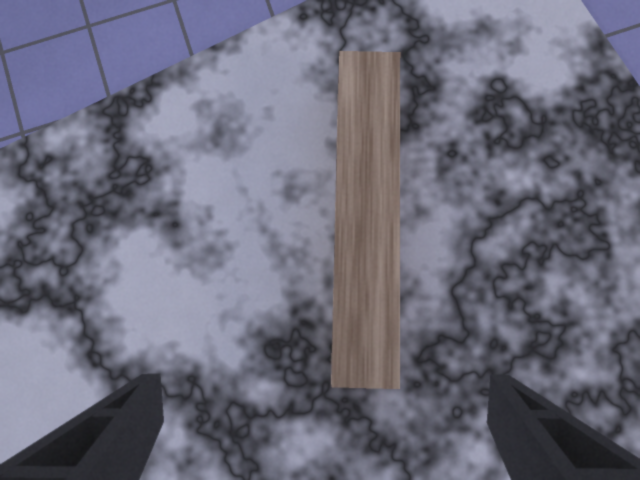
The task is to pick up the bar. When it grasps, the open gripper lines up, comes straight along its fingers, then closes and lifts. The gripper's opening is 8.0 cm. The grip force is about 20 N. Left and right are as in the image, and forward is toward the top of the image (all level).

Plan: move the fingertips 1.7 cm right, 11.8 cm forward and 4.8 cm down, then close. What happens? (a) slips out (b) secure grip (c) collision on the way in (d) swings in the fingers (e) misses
e
